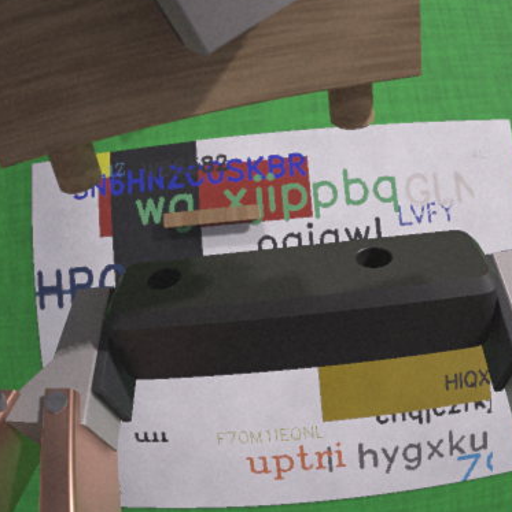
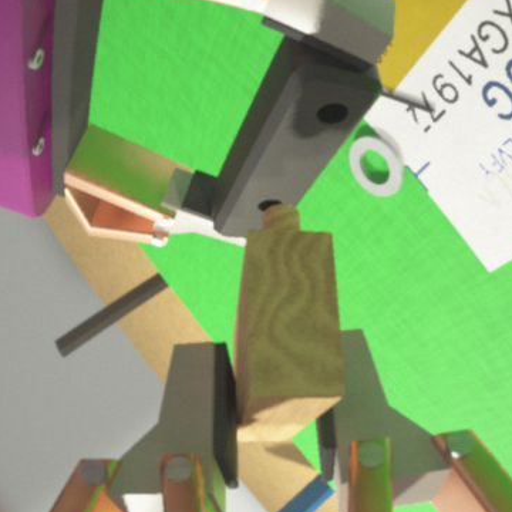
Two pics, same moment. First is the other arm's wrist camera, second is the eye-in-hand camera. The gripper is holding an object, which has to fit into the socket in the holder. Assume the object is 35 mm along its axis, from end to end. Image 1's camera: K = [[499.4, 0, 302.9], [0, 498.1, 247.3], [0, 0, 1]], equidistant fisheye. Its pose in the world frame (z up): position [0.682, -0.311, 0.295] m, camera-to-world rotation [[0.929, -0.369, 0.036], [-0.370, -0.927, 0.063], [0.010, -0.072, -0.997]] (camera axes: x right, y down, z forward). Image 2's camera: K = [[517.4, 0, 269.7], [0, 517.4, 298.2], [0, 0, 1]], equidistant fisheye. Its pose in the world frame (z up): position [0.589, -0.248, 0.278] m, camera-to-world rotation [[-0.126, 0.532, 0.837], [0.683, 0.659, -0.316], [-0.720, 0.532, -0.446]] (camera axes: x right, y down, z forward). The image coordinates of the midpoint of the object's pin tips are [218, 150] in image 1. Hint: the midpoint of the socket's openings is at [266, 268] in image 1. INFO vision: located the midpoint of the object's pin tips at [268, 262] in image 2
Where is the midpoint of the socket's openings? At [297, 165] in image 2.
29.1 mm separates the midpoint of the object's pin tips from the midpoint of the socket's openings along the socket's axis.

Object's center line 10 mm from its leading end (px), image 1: [206, 86]
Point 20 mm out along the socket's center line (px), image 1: [251, 173]
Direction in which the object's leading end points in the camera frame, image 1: [0.10, 0.81, 0.58]
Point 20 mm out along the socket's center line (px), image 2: [306, 235]
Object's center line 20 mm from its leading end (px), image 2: [271, 353]
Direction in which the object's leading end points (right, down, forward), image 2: [-0.03, -0.93, 0.37]
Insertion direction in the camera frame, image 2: [-0.07, -0.94, 0.34]
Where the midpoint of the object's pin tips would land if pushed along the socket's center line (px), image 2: [260, 152]
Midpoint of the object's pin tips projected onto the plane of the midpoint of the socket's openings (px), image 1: [247, 305]
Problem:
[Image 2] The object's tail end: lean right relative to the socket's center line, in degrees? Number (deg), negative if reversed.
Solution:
-2
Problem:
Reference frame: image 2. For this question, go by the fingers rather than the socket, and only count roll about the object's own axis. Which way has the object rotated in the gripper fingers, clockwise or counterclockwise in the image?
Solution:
Clockwise
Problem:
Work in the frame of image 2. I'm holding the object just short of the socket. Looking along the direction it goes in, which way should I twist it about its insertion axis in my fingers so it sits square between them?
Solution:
Counterclockwise
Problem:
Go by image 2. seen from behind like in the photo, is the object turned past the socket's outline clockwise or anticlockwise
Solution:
anticlockwise
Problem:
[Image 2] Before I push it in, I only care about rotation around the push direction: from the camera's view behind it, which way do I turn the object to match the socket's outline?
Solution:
Clockwise
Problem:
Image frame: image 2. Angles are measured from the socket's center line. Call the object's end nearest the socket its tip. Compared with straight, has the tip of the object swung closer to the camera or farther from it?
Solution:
farther
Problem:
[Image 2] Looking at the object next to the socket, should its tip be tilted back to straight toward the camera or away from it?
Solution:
Its tip should be tilted back toward the camera.
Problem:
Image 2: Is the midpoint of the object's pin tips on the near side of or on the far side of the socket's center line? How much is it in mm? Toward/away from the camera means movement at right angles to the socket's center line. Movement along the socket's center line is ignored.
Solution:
7 mm to the near side
